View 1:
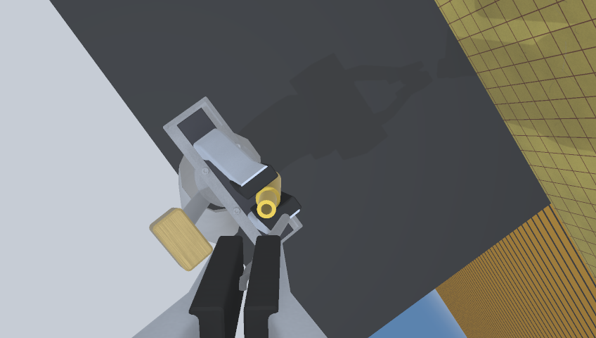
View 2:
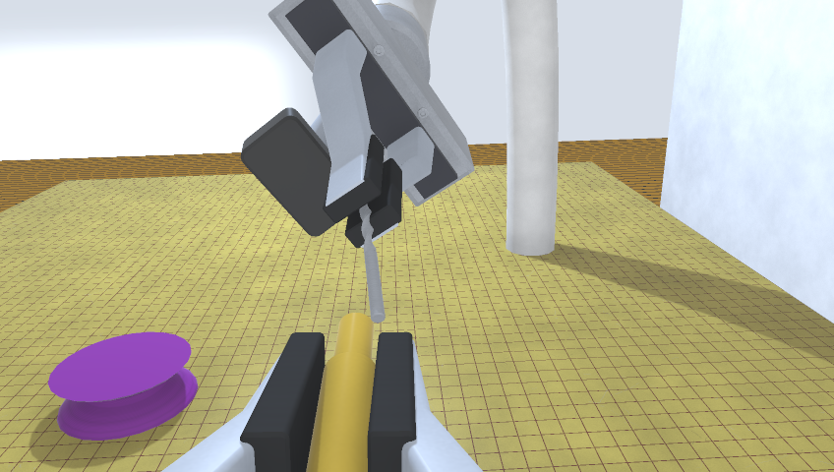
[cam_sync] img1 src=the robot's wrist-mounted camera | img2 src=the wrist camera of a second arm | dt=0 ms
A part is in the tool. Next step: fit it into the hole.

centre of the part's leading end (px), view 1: (285, 217)
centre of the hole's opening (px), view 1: (266, 209)
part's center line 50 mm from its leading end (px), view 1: (242, 283)
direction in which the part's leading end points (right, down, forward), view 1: [0.19, -0.22, 0.96]
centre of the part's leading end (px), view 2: (378, 318)
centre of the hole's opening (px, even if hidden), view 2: (356, 326)
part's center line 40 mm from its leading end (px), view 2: (366, 215)
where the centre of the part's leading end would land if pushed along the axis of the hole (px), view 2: (376, 350)
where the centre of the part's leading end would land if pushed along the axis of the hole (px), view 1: (285, 208)
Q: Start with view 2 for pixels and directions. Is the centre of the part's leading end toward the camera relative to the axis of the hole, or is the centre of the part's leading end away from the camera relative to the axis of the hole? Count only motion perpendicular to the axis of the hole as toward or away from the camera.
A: away
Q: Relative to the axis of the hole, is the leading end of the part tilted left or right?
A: right
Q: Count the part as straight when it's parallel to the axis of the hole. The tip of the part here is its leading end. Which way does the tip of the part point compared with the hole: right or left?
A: Right
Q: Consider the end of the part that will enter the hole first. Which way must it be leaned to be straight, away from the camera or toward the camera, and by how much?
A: Toward the camera, 10°
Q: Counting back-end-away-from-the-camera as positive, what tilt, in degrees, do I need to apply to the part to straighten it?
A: 10 degrees
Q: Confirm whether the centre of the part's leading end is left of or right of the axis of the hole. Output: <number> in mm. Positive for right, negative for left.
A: 4.6
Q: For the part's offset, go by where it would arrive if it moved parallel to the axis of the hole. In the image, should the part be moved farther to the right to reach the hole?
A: No
